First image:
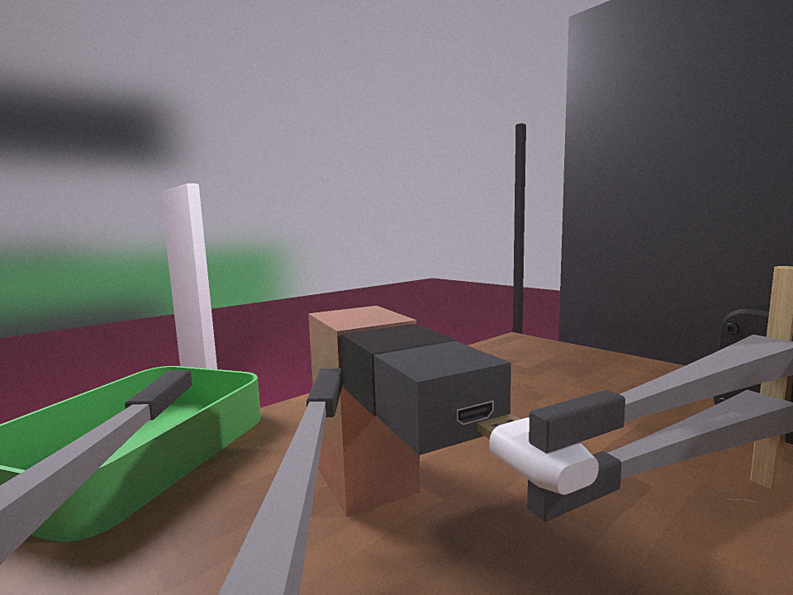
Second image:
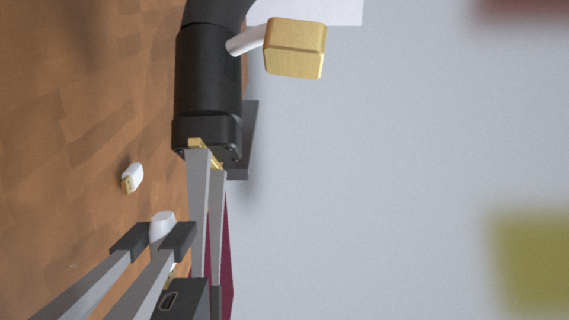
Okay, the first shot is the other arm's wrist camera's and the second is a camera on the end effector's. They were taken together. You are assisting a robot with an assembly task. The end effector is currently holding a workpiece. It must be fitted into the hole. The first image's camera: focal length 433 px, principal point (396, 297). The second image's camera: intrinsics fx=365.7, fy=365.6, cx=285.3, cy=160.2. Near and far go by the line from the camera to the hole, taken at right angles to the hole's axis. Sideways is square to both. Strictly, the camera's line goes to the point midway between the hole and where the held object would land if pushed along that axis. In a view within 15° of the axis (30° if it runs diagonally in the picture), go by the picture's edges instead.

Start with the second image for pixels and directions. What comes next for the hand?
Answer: It's lined up and straight, so push it straight in.
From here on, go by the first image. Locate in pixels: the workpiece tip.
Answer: (493, 424)
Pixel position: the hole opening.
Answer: (475, 413)
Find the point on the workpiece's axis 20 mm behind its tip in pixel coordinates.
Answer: (538, 451)
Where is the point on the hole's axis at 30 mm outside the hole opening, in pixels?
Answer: (539, 451)
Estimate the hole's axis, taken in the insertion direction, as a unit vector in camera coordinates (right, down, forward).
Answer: [-0.45, -0.13, 0.88]
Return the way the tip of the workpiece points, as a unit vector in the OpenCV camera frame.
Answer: [-0.44, -0.13, 0.89]
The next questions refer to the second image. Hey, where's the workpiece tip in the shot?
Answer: (166, 282)
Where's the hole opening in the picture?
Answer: (167, 300)
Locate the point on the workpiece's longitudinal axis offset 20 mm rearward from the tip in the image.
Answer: (164, 243)
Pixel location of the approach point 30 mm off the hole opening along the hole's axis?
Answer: (163, 244)
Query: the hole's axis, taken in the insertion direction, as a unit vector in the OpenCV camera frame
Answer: [0.01, 0.98, 0.19]
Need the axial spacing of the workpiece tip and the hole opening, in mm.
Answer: 10.0
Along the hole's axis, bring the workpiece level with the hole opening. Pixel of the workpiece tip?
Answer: (167, 300)
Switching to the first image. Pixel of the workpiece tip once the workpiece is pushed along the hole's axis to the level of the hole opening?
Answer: (475, 413)
